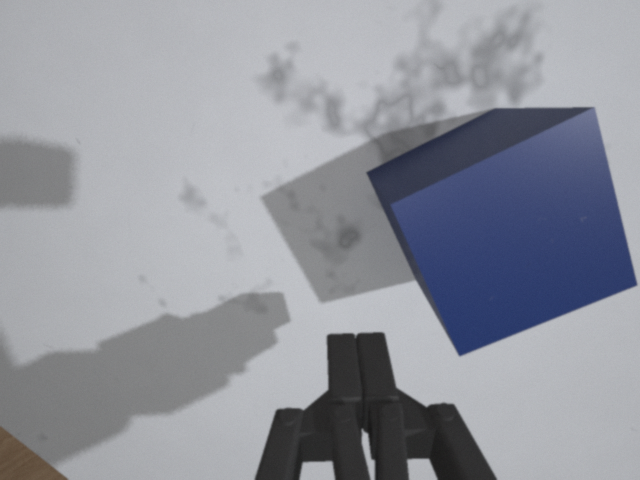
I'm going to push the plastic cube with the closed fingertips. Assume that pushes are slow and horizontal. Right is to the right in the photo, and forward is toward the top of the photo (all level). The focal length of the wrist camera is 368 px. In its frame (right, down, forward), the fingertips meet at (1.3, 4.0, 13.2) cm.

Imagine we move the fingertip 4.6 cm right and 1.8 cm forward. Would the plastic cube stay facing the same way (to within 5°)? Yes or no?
No
